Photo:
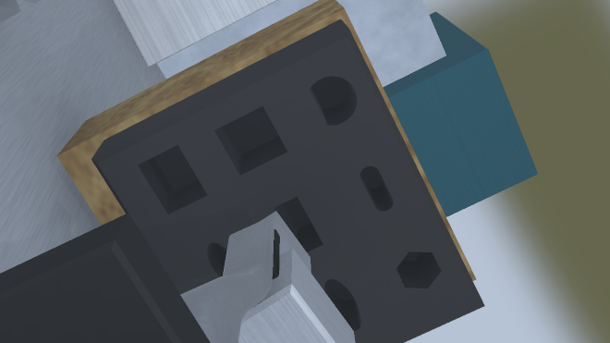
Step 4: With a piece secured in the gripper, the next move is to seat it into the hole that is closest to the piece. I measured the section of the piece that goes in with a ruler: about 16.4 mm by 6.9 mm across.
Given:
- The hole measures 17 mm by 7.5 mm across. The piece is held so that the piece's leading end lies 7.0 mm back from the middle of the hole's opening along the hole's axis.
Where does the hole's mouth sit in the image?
(298, 226)

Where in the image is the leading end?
(283, 240)

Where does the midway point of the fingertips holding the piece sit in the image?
(285, 287)

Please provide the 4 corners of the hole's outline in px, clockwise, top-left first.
(273, 208), (297, 196), (323, 244), (300, 255)

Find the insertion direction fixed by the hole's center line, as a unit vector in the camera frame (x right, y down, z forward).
[-0.03, -0.25, 0.97]

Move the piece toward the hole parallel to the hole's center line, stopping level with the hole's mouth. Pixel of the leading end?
(281, 227)

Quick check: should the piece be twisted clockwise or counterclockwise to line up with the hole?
clockwise

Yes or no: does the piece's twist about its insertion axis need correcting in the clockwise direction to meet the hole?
Yes

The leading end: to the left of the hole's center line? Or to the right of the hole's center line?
left

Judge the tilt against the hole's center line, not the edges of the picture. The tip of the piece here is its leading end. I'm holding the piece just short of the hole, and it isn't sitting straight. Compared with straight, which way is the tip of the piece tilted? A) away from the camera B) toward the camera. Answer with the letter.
A

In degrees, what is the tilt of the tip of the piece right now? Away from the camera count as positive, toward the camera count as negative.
+5°

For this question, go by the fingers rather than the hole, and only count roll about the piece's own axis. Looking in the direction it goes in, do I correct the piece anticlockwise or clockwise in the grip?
clockwise

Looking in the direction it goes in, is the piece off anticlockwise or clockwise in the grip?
anticlockwise
